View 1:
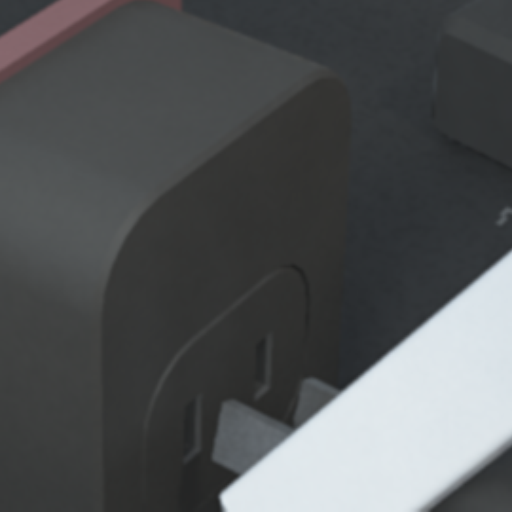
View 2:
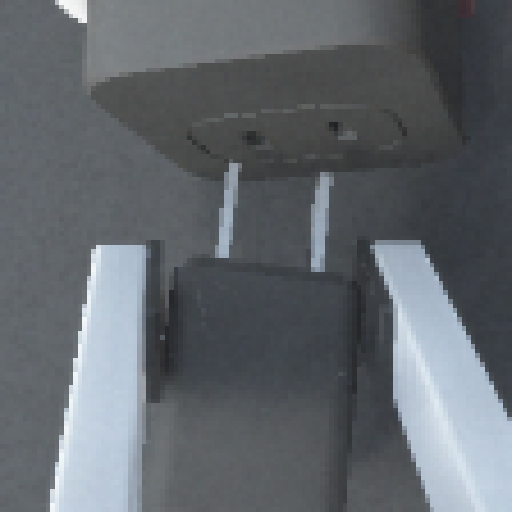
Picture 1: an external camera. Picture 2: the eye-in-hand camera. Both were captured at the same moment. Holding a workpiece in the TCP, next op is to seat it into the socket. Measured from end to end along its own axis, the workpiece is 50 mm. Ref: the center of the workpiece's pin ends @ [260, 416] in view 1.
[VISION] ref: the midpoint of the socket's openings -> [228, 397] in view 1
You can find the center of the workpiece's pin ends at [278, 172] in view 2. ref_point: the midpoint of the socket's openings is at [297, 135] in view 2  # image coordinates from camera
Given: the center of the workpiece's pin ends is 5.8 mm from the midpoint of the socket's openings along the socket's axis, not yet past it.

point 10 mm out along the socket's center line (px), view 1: [307, 433]
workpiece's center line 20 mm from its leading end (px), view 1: [411, 491]
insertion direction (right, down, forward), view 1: [-0.85, -0.32, 0.43]
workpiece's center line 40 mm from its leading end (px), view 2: [246, 462]
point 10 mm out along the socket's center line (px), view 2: [300, 203]
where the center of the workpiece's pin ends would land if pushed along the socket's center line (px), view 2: [277, 133]
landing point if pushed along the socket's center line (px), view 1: [215, 395]

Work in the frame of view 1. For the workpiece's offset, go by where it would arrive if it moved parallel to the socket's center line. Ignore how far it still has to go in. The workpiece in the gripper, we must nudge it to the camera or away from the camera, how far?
Away from the camera, 3.0 mm.

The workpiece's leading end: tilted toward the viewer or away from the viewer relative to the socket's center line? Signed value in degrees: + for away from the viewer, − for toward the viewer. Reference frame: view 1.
8

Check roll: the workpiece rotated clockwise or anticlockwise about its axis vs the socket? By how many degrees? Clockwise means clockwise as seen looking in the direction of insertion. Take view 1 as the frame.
clockwise, 19°

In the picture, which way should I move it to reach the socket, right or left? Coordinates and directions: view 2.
right

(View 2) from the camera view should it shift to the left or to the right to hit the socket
to the right
